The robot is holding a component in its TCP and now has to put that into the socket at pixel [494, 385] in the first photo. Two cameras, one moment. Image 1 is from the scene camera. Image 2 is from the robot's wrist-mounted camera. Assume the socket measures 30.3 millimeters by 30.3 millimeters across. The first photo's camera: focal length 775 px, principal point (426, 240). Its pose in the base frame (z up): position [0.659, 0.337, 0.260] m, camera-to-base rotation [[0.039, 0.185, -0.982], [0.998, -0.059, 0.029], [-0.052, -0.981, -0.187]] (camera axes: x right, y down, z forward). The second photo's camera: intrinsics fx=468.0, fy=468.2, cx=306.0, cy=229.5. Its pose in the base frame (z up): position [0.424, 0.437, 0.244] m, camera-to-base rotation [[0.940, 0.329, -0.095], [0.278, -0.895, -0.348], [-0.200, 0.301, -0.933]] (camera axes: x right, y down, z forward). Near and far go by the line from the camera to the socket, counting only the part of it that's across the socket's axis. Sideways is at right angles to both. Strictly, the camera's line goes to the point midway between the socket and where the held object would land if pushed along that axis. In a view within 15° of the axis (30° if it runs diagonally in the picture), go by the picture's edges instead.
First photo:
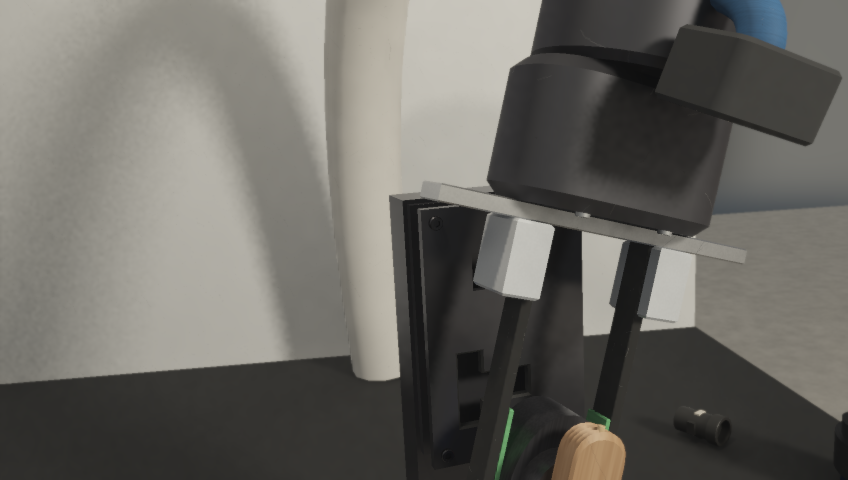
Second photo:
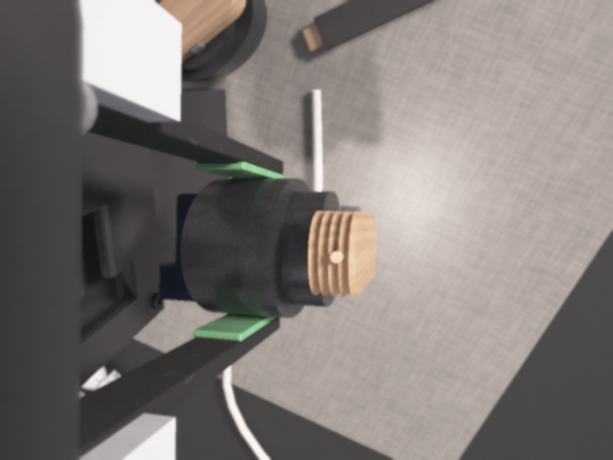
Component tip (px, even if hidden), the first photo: (509, 454)
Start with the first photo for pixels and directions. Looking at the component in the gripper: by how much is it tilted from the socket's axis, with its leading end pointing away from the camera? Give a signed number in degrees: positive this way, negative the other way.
-1
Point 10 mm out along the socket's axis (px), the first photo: (504, 394)
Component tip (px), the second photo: (184, 243)
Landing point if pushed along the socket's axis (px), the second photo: (146, 240)
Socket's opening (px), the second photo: (99, 269)
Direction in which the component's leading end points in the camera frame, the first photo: [-0.36, -0.13, 0.92]
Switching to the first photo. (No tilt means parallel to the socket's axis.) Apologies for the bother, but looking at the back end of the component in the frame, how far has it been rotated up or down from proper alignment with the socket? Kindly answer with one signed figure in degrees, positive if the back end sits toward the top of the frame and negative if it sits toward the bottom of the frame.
+4°
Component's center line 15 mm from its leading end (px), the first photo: (528, 469)
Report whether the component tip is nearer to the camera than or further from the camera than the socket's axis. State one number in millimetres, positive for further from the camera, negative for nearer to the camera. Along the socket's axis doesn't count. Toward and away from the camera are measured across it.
+18
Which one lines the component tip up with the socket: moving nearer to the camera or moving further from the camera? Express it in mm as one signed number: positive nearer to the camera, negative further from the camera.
+18
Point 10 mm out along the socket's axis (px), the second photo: (133, 272)
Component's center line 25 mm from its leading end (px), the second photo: (262, 246)
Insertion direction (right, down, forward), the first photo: [-0.31, -0.16, 0.94]
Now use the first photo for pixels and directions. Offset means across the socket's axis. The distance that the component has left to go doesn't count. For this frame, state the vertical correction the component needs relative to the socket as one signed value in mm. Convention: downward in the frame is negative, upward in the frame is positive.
+16 mm
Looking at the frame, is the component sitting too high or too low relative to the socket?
Too low
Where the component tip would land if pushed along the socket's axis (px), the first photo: (496, 441)
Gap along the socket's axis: 13 mm
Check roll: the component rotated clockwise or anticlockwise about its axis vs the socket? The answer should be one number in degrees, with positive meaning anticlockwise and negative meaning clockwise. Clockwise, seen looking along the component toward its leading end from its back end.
-16
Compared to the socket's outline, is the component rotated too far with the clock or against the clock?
with
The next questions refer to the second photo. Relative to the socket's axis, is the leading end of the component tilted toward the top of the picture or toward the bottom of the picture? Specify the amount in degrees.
2° down
